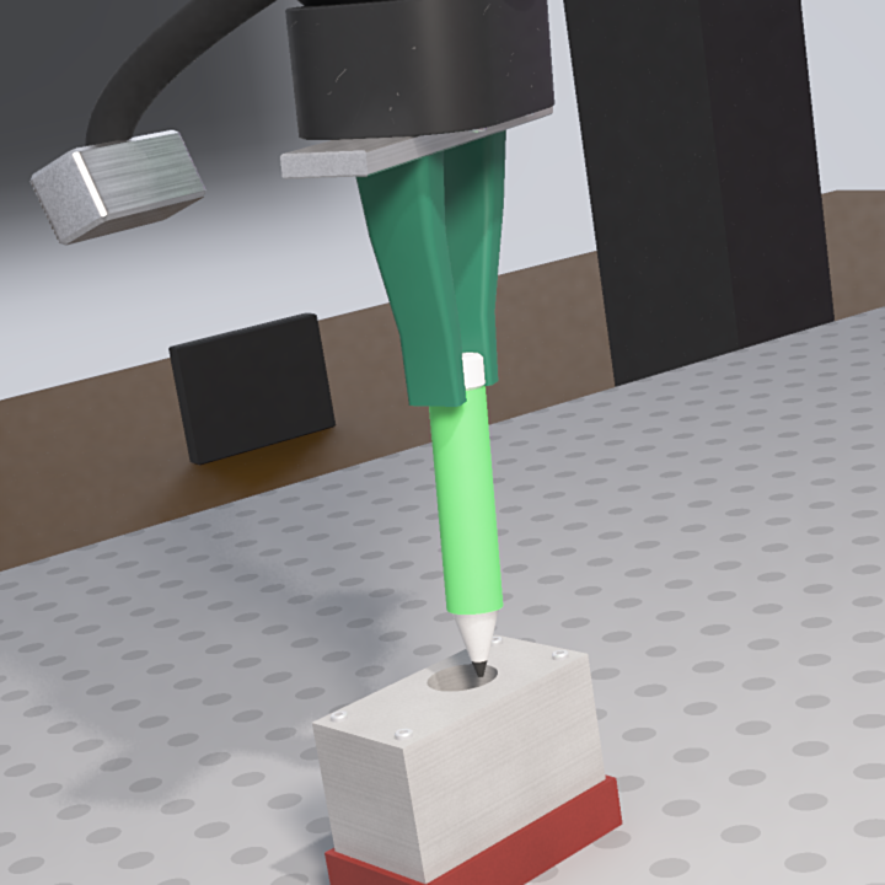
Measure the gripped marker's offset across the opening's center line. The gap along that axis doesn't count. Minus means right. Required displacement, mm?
5.2 mm
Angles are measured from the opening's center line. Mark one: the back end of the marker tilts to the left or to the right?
right
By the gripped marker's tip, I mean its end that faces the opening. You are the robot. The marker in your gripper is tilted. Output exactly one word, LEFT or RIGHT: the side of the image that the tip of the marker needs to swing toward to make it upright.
RIGHT
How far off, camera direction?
2.4 mm too close to the camera.
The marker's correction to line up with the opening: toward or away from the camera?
Away
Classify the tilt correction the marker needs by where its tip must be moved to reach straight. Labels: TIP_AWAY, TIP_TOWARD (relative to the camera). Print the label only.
TIP_AWAY
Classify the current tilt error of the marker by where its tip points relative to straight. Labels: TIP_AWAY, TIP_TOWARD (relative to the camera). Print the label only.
TIP_TOWARD
